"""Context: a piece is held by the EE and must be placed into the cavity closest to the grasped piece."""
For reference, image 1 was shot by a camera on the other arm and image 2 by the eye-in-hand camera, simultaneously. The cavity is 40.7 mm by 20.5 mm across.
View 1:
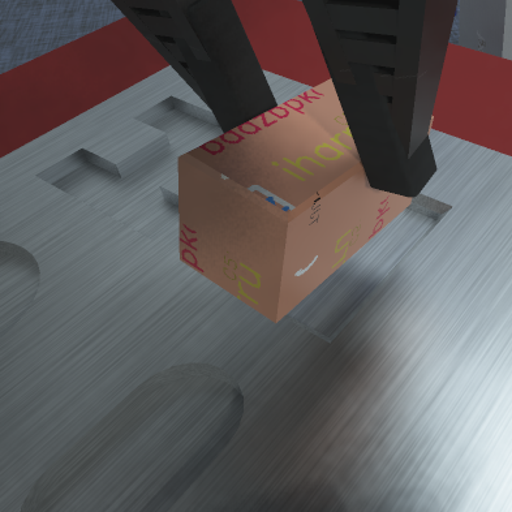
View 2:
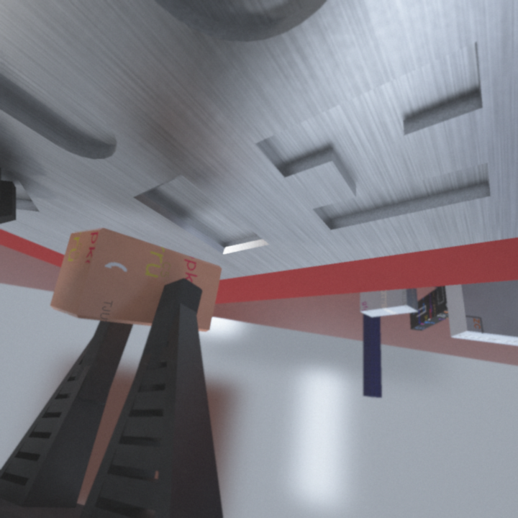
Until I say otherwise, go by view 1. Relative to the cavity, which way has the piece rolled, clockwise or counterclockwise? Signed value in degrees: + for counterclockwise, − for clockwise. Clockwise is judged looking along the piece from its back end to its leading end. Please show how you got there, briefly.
Across its leading end, its midline runs from (267, 208) to (347, 256)
Matched to the cavity, that would run from (268, 208) to (346, 257)
So it's rolled about 2° counterclockwise
Answer: +2

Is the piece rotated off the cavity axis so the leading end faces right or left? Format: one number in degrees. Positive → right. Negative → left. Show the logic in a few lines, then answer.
Leading end at (306, 232)
20 mm back along its center line: (320, 139)
If it were straight, that would be at (290, 140)
The difference has a component of 29.7 px right
At about 6.38 px/mm, that's 29.7 / 6.38 = 4.7 mm
Its back end leans asin(4.7 / 20) = 14° that way, so its leading end points left
Answer: -14

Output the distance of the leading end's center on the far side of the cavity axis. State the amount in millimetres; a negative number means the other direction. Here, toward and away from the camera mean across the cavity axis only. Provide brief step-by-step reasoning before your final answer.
View 1: leading end at (306, 232), cavity at (350, 245)
View 2: leading end at (153, 250), cavity at (206, 222)
Let g be the gap along the axis, d the offset away from view 1's camera, and s the offset to the right in view 1
s ≈ -8.0 mm
In view 1 it looks 3.3 mm out along the axis: 0.71 g + 0.7 d + 0.03 s = 3.3
In view 2 it looks -13.5 mm across the axis (right is positive): 0.99 d + 0.1 s = -13.5
Solving: g = 17.6 mm, d = -12.8 mm
Answer: -12.8
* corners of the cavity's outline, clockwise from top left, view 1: (247, 287), (368, 178), (441, 208), (328, 332)
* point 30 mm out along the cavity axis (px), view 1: (336, 128)
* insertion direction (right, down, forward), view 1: [0.02, 0.75, 0.66]
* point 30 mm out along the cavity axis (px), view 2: (187, 303)
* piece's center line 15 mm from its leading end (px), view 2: (141, 298)
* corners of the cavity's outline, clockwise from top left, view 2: (141, 198), (181, 180), (262, 243), (223, 251)
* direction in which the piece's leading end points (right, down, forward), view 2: [0.17, -0.97, 0.17]
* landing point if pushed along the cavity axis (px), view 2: (168, 202)
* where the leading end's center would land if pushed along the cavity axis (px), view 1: (318, 296)

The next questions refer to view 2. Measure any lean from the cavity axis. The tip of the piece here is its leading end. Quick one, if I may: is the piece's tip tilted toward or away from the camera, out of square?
Toward
